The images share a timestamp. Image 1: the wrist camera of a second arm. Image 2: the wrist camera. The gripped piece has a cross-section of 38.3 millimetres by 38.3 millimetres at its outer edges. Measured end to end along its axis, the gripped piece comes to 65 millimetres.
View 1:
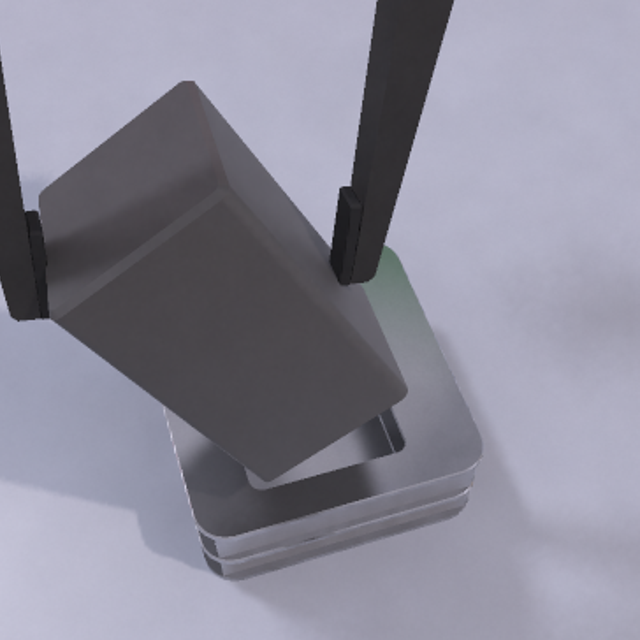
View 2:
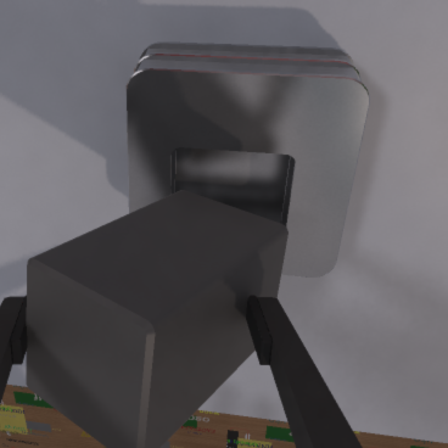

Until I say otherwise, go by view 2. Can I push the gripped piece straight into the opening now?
No. Swing the gripped piece's tail end 29 degrees right and 14 degrees farther from the camera, pivoting on its leading end. Move the gripped piece 8 mm closer to the camera. Then guide it straight in.
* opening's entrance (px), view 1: (307, 404)
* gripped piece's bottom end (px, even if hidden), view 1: (316, 383)
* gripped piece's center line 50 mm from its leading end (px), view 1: (176, 246)
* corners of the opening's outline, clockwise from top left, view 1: (210, 360), (357, 324), (409, 449), (252, 493)
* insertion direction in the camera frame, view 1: [-0.02, 0.47, 0.88]
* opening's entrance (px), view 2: (228, 202)
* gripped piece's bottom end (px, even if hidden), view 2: (224, 260)
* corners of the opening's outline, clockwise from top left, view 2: (171, 146), (296, 155), (282, 253), (169, 242)
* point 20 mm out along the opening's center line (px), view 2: (227, 238)
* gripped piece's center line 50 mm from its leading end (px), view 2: (122, 331)
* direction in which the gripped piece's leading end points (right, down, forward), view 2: [0.63, -0.21, 0.75]
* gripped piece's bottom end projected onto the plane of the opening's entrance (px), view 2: (226, 221)
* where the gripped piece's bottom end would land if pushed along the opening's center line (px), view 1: (316, 430)
